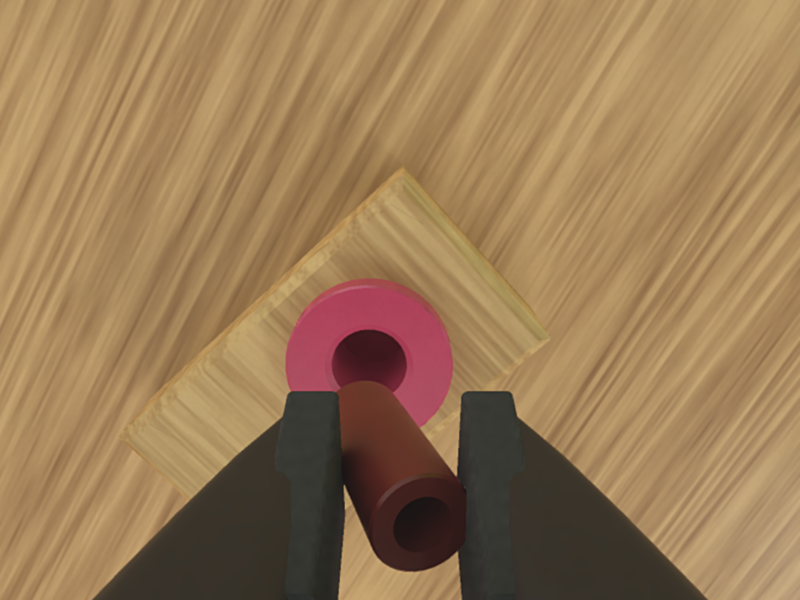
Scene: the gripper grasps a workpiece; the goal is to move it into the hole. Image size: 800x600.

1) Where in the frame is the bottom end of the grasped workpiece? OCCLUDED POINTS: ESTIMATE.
(361, 419)
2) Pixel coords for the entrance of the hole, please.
(369, 367)
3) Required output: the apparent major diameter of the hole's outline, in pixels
76
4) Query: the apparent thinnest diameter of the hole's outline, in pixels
71
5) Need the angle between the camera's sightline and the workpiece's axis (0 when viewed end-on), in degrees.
27
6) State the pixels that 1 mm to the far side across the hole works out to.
5.4
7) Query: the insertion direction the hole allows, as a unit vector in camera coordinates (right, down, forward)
[0.00, -0.25, 0.97]
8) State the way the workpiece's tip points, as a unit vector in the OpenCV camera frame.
[-0.28, -0.24, 0.93]
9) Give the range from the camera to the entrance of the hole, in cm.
12.6 cm
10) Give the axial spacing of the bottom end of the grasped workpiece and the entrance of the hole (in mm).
30.1
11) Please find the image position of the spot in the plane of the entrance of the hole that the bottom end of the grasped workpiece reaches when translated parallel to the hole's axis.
(370, 347)
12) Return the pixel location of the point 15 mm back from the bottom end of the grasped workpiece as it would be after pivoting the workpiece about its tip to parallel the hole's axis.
(354, 475)
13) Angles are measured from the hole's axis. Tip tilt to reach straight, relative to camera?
2° toward the camera.
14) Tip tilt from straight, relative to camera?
2° away from the camera.
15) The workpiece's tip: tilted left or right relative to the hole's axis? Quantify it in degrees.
16° left
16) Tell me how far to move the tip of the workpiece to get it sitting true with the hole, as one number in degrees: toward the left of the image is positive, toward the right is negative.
-16°
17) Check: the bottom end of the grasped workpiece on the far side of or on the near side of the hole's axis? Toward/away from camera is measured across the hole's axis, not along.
near side
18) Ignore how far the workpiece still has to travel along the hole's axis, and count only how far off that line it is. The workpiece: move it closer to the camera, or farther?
Farther
